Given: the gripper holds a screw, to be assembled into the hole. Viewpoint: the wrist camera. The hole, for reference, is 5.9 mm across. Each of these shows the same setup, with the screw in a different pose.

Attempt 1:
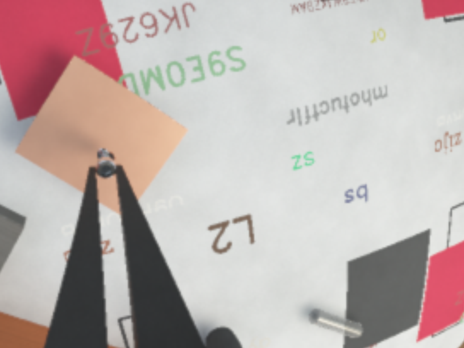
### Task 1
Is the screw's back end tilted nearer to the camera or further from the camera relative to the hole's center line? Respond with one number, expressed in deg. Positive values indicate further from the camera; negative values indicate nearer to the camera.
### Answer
2
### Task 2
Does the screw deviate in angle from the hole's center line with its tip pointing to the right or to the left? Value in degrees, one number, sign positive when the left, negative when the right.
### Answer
0
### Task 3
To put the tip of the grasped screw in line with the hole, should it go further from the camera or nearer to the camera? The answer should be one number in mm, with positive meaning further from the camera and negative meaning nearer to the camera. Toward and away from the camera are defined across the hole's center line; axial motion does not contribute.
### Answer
3.9
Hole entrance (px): (107, 158)
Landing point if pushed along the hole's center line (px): (102, 150)

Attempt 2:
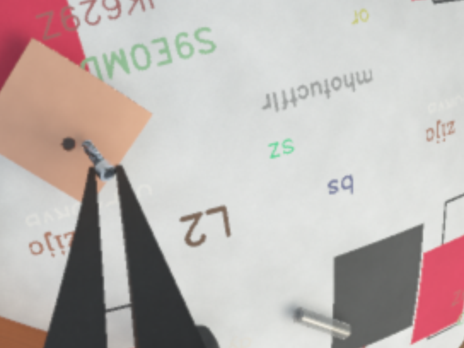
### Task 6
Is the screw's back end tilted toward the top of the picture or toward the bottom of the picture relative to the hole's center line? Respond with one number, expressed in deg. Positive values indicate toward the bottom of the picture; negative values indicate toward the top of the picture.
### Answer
21
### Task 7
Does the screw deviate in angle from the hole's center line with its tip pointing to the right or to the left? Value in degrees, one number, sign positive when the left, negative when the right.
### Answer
24
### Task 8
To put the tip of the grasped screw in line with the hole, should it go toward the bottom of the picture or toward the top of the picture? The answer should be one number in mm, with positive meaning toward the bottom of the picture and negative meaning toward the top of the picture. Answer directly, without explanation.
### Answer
0.8
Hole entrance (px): (68, 144)
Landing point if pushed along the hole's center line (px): (86, 142)

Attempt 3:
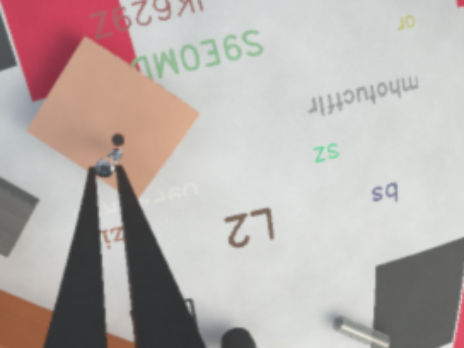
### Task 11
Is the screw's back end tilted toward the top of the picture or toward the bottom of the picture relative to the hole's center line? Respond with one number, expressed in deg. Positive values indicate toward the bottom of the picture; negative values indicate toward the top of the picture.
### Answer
5
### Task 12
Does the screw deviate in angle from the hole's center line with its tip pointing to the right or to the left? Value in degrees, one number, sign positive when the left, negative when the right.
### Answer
-11
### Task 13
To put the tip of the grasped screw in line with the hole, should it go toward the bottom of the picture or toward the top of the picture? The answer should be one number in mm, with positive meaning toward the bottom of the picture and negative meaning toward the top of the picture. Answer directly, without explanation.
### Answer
-4.3
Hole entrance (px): (117, 140)
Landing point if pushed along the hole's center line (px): (117, 149)

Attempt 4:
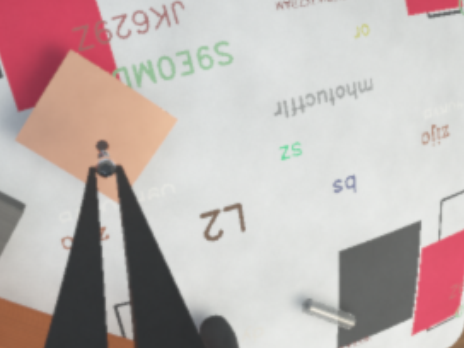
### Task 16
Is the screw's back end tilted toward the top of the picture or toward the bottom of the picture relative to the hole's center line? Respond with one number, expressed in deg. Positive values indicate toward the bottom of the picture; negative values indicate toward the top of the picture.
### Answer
0
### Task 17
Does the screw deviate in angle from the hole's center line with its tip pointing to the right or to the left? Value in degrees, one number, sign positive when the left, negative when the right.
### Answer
0
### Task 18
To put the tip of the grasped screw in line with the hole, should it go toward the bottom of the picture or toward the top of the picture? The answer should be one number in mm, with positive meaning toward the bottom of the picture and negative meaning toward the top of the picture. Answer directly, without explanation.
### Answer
0.0
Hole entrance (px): (101, 146)
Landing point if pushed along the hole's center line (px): (101, 146)

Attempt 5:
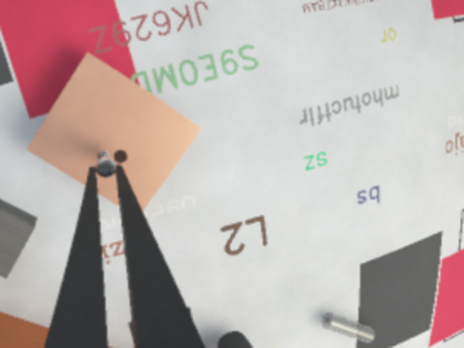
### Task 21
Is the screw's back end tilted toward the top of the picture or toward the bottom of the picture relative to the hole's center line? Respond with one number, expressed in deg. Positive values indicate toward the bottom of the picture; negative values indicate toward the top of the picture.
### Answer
0
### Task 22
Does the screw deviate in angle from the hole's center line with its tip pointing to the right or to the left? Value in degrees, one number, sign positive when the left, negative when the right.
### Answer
0
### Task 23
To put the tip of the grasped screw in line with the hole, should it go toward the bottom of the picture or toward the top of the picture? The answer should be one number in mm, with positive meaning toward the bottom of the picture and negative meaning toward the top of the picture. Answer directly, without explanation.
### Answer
0.9
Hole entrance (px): (120, 156)
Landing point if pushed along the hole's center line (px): (103, 154)

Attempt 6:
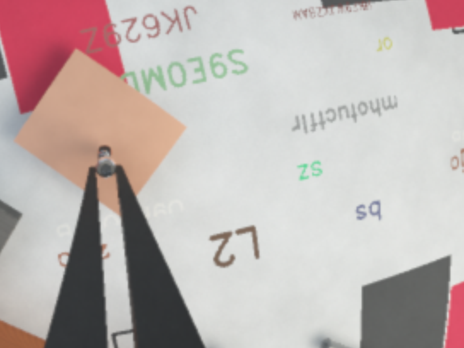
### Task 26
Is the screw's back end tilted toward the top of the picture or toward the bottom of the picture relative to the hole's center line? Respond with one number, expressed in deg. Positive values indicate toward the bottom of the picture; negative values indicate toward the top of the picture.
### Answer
8
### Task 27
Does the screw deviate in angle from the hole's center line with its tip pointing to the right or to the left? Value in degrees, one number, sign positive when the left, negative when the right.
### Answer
4
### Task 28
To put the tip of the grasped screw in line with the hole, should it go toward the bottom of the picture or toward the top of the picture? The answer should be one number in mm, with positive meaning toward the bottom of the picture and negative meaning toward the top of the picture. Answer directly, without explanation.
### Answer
-1.1
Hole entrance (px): (104, 152)
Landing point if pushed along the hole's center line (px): (103, 154)

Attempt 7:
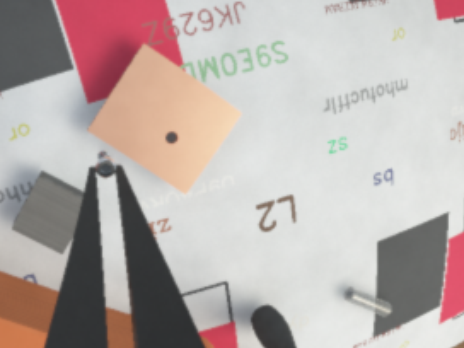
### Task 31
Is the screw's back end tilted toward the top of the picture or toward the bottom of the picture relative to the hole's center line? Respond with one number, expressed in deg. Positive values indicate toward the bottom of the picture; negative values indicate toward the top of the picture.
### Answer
1
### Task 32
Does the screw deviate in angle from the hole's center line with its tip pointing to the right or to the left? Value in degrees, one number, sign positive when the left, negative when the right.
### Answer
0
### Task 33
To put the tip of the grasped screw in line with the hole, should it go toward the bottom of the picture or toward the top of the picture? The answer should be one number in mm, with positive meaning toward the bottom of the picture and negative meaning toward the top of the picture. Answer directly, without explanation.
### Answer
-4.4
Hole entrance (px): (171, 137)
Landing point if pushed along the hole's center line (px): (101, 144)
